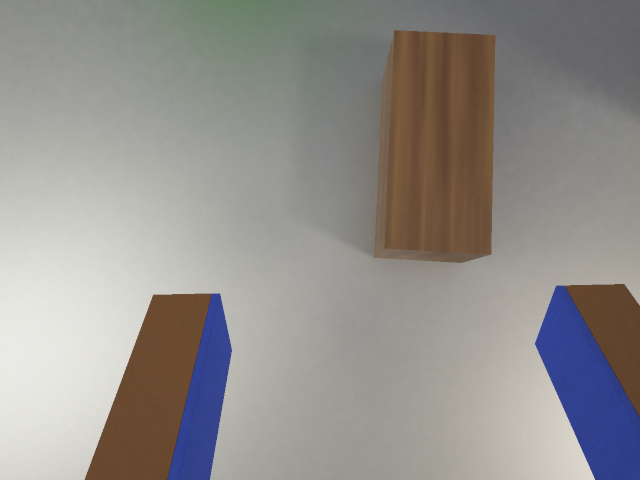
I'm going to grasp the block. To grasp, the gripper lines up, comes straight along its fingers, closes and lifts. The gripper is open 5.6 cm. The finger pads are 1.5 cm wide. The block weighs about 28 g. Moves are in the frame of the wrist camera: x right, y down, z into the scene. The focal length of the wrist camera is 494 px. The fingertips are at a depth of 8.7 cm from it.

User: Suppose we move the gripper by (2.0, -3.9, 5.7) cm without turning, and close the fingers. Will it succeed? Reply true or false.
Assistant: true
